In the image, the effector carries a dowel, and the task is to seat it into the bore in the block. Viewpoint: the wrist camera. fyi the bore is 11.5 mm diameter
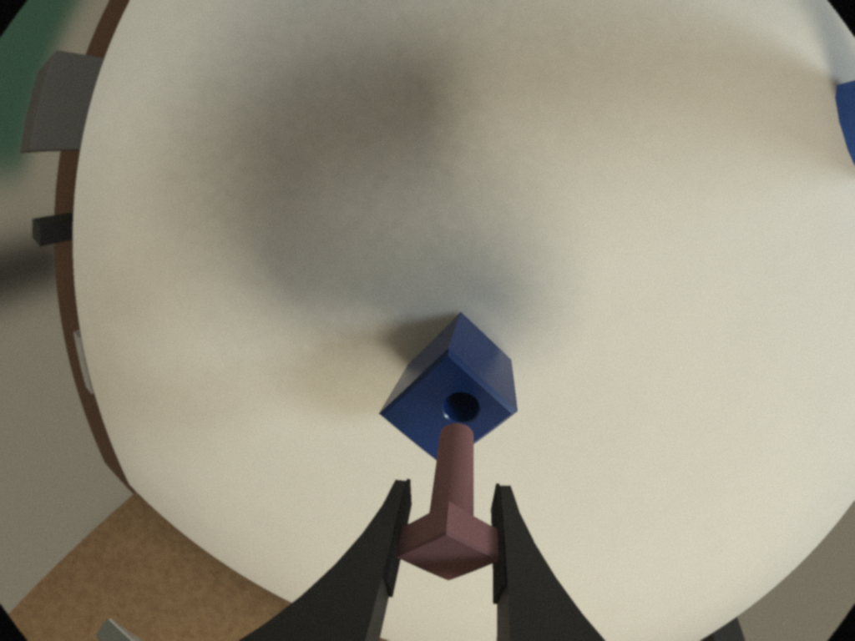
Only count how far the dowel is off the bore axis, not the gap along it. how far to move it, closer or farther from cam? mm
closer, 1.5 mm
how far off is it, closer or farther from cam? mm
farther, 1.5 mm
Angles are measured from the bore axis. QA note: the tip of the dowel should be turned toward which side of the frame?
Right
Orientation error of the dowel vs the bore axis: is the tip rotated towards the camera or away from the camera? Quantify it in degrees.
1 deg towards
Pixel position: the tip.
[456, 436]
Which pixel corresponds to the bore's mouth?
[460, 408]
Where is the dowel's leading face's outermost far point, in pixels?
[454, 448]
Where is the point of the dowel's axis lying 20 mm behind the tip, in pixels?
[453, 487]
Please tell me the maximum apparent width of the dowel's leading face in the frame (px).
34
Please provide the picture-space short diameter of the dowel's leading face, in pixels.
25
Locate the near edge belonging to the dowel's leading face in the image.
[459, 423]
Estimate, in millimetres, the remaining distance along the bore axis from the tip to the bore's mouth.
13.1 mm
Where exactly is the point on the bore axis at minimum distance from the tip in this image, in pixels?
[456, 432]
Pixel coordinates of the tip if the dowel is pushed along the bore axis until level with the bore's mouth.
[461, 412]
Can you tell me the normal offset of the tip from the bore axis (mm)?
1.5
